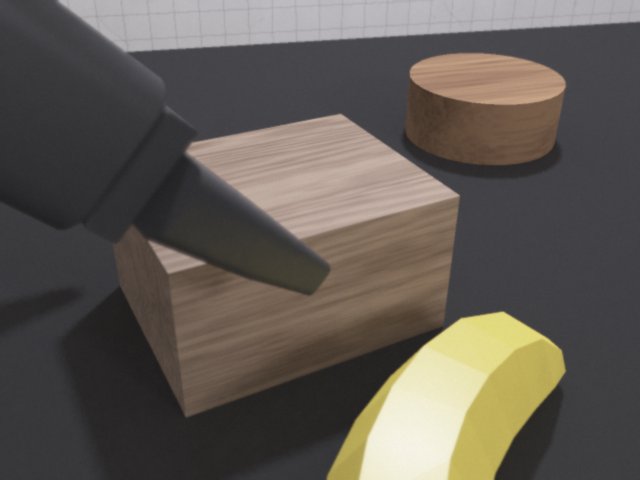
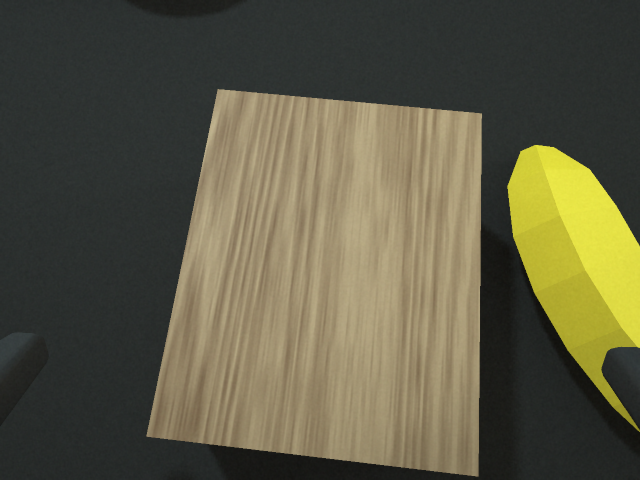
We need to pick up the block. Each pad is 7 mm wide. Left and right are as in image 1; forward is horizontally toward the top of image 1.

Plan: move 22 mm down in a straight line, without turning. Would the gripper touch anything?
No.
